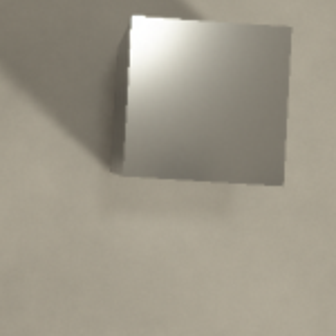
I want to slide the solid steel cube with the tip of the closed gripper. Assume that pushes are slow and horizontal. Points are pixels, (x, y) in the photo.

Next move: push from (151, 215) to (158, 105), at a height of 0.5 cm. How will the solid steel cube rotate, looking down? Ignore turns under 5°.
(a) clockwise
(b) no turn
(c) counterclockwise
a
